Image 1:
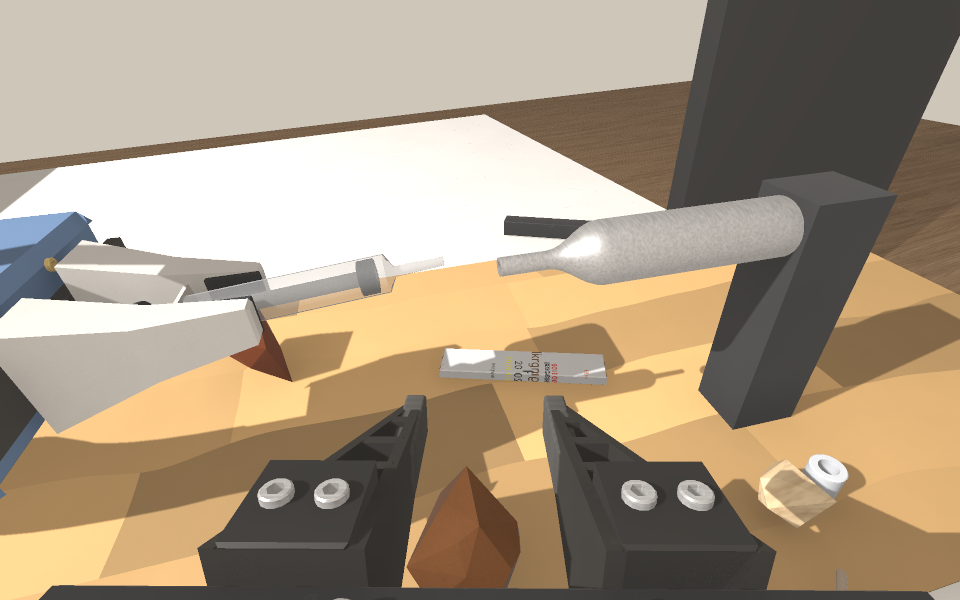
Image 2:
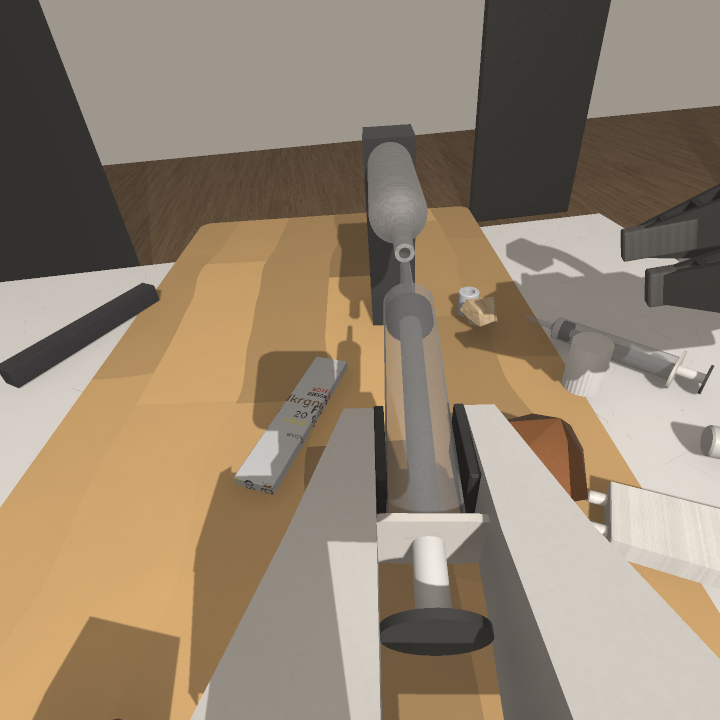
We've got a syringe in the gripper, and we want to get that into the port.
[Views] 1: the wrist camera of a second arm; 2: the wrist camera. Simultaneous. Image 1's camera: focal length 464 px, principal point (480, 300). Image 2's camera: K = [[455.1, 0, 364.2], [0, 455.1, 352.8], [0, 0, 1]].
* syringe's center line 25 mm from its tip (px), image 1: (378, 275)
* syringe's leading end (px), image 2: (405, 264)
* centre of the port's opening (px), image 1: (499, 267)
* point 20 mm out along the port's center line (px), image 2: (408, 277)
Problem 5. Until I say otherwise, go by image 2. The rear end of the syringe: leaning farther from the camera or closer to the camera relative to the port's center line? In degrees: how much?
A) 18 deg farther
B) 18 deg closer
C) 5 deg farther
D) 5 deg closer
C
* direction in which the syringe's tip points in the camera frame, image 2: [0.02, -0.67, 0.74]
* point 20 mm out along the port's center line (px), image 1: (448, 274)
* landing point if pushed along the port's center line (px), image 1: (498, 253)
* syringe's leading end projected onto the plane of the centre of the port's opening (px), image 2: (400, 239)
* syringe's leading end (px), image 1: (443, 260)
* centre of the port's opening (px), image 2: (404, 253)
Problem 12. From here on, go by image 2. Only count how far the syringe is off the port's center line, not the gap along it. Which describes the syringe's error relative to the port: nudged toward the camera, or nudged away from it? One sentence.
It's nudged toward the camera.
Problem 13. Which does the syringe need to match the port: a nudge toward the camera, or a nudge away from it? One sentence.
It needs a nudge away from the camera.
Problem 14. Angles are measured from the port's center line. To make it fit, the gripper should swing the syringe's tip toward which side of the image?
Left
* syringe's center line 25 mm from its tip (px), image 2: (408, 309)
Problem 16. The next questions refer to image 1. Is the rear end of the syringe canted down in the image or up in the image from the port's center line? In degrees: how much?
4 deg down
